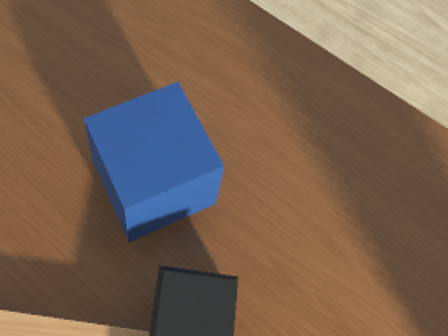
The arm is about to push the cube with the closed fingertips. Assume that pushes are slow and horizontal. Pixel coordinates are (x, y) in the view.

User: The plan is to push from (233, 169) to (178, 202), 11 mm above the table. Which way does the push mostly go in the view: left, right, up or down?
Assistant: left

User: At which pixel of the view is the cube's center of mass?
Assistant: (152, 163)

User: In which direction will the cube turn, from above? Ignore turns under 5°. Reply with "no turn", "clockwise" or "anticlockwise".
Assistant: clockwise
